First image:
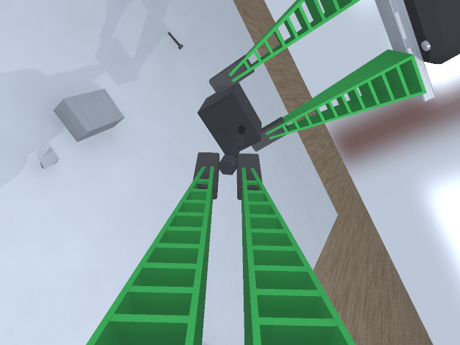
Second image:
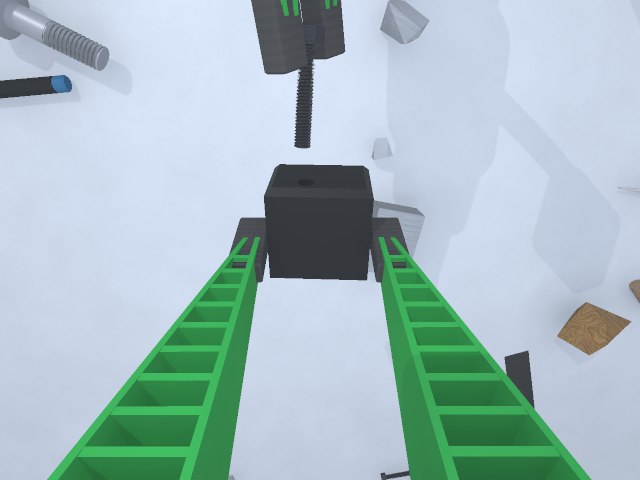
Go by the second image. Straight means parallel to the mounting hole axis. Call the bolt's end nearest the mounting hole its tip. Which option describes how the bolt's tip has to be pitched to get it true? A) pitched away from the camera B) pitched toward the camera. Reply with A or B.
A
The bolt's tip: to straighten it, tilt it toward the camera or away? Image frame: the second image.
Away, by 5°.
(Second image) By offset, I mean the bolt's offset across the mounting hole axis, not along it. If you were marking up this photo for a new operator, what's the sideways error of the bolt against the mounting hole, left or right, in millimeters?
Left, 1 mm
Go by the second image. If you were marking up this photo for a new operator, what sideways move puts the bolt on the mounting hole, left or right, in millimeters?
Right, 1 mm
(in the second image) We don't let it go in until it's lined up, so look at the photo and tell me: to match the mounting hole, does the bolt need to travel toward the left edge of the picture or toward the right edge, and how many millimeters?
Toward the right edge, 1 mm
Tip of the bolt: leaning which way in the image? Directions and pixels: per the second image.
Left
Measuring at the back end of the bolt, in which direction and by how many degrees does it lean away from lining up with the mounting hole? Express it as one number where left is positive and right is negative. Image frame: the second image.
-4°
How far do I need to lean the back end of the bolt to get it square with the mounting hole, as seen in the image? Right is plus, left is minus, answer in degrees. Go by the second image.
-4°
